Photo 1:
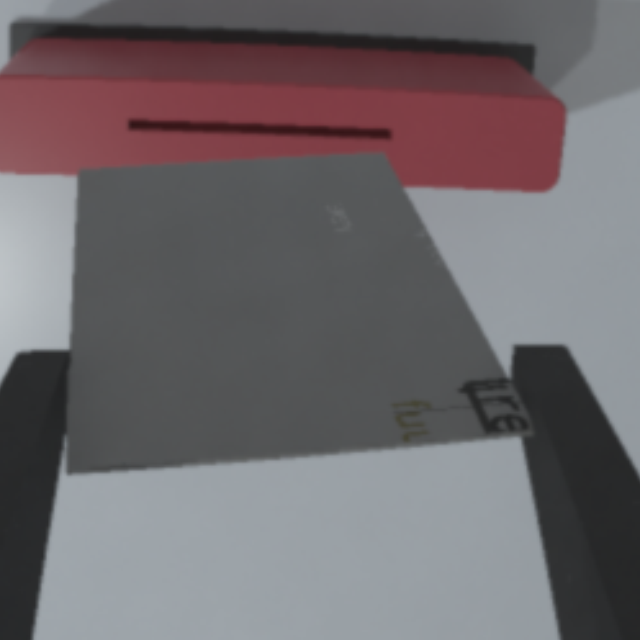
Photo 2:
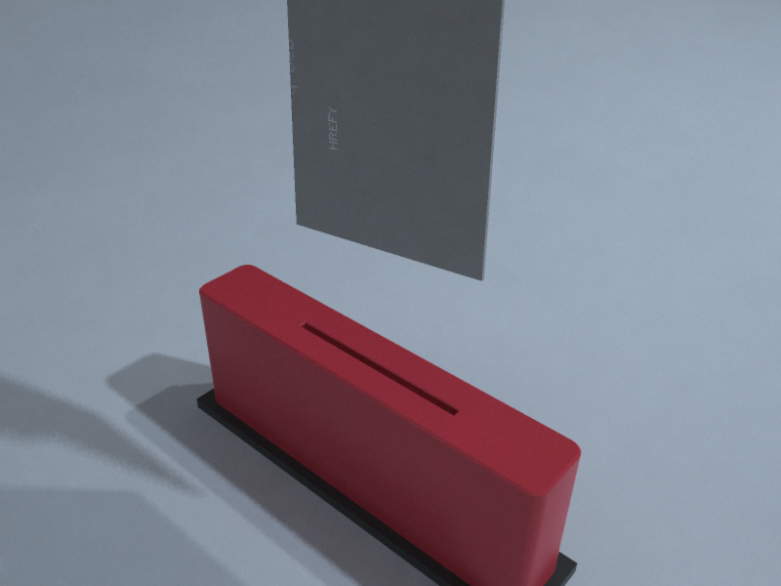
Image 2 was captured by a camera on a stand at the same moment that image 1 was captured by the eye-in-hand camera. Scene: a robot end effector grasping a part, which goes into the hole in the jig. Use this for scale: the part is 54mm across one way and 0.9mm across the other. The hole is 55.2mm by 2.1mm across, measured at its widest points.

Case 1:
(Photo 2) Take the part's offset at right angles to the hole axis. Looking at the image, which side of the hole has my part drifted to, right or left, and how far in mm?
Right, 2 mm
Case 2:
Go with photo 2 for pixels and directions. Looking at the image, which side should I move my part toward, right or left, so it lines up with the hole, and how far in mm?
Left, 2 mm
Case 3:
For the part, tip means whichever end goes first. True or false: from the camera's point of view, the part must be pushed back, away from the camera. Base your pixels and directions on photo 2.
True
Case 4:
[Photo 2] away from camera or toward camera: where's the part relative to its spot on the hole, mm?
toward camera, 7 mm
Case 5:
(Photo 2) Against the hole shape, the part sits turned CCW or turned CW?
CCW
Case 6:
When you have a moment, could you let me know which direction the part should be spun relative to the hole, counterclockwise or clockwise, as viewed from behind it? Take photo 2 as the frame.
Clockwise
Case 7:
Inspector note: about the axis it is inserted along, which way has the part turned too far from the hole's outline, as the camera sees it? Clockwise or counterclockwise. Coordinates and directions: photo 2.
counterclockwise
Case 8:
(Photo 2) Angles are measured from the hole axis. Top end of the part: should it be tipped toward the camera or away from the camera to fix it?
toward
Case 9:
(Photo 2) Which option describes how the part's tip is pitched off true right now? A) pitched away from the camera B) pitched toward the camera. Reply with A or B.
B
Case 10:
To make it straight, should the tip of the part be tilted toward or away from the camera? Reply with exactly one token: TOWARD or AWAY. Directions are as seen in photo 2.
AWAY
